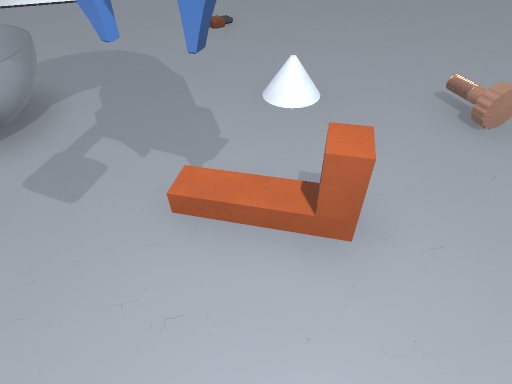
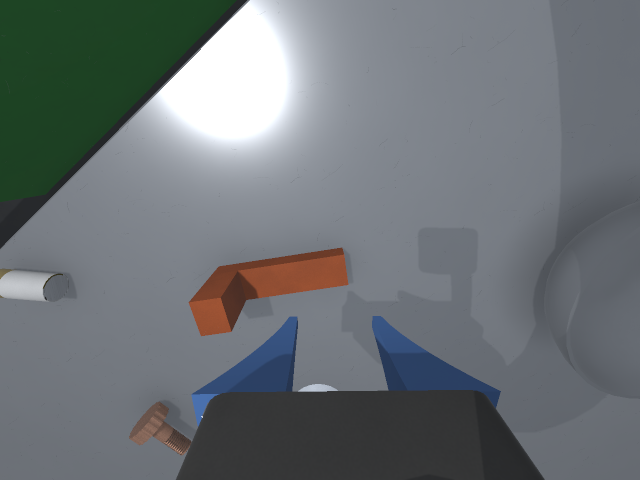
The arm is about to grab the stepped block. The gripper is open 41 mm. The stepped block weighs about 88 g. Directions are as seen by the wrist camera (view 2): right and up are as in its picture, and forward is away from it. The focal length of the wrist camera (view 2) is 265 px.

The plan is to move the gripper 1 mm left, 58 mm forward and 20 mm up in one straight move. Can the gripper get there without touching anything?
Yes
